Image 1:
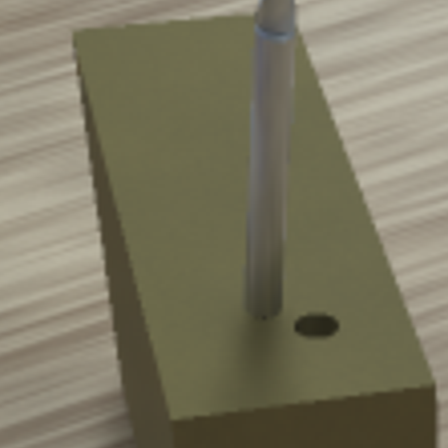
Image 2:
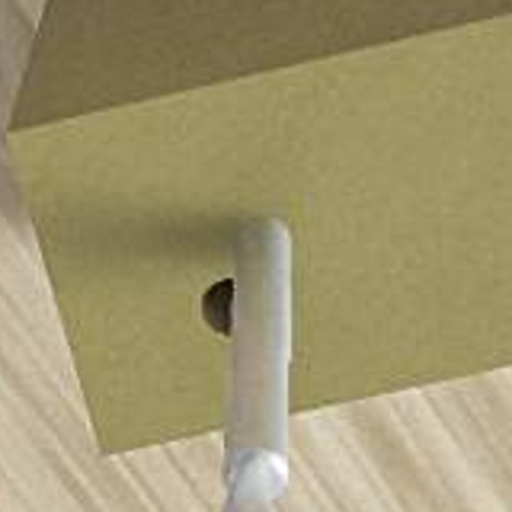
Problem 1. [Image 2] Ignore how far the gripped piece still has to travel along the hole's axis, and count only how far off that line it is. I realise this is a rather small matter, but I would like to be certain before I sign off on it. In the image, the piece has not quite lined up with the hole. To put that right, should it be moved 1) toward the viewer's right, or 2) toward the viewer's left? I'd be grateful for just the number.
2
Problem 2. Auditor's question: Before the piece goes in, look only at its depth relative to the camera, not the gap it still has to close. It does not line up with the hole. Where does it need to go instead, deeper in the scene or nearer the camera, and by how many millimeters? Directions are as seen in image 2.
Deeper in the scene, 5 mm
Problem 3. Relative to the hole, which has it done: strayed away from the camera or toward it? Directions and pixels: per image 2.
toward
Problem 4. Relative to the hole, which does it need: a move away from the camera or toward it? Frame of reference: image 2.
away
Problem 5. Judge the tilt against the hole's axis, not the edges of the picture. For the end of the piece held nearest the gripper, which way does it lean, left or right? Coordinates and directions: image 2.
left
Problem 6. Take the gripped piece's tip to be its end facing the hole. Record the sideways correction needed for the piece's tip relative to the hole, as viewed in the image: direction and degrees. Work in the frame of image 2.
Left, 3.0°
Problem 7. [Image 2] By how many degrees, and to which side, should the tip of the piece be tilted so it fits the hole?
3.0° to the left
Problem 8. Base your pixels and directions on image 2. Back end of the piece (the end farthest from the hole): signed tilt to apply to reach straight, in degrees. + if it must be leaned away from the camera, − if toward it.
-6.1°
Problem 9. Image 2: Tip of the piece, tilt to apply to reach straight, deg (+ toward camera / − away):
-6.1°
